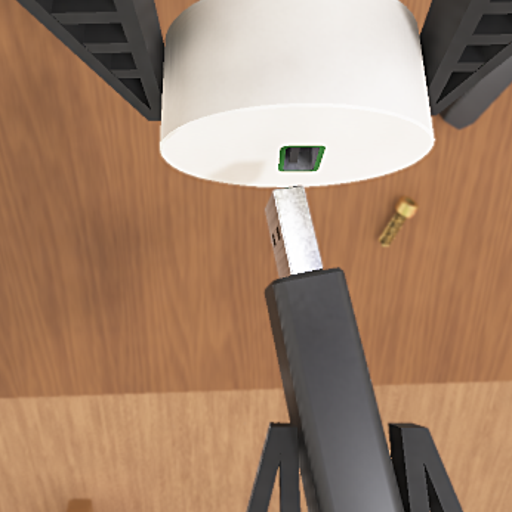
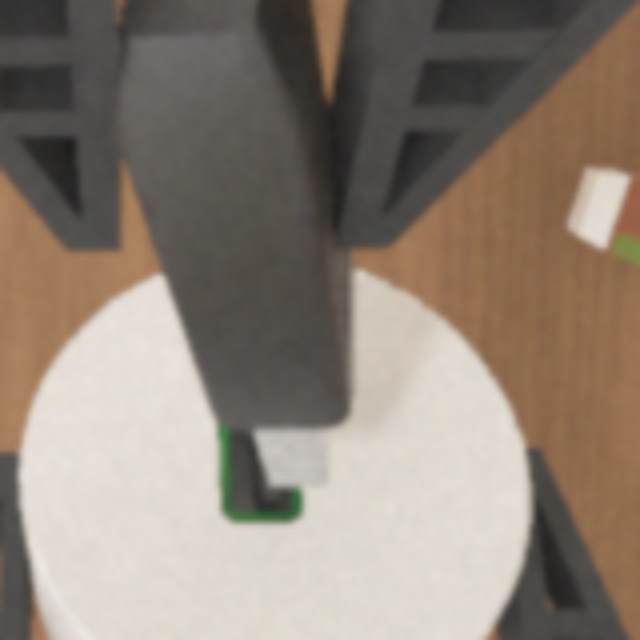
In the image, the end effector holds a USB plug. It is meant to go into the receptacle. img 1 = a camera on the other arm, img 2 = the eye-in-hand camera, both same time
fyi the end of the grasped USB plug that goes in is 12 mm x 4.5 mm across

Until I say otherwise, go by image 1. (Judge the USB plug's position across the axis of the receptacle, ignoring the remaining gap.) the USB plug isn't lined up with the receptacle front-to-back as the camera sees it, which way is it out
forward, toward the camera

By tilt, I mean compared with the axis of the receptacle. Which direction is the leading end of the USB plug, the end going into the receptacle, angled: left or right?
left

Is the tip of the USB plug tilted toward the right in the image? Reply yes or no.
no

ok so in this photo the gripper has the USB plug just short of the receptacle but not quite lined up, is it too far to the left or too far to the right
too far to the left

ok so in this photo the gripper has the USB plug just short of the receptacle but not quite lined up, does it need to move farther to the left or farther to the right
farther to the right
